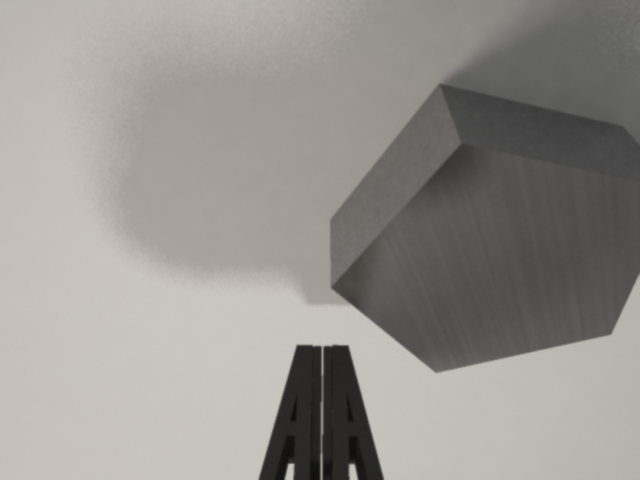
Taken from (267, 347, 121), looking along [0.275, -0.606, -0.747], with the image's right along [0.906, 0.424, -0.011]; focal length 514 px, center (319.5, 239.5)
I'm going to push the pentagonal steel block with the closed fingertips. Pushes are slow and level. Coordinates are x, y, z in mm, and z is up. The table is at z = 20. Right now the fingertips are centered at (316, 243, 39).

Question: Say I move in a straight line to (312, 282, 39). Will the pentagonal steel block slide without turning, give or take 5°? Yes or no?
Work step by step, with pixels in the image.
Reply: The push goes from (322, 357) to (381, 256).
In the image, it goes mostly up.
The center of mass is at (486, 242). Projected to the push's height, it's at (493, 264).
The push's line passes left of the center of mass.
Pushing up, left of the center of mass, turns it clockwise.
Answer: No
